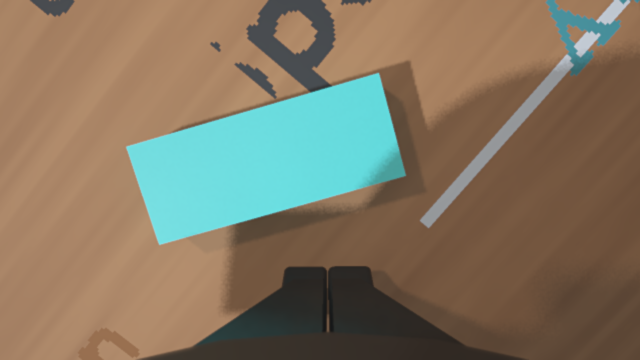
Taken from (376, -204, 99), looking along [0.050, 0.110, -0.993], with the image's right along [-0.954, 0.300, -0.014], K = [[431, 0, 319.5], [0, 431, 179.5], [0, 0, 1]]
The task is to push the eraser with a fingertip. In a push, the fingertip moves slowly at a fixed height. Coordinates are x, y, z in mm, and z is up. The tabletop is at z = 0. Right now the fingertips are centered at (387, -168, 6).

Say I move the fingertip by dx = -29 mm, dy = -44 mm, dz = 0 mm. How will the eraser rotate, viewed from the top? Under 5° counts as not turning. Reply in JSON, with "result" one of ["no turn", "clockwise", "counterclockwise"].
{"result": "counterclockwise"}

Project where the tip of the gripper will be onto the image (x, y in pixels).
(396, 63)

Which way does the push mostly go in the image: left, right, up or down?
up
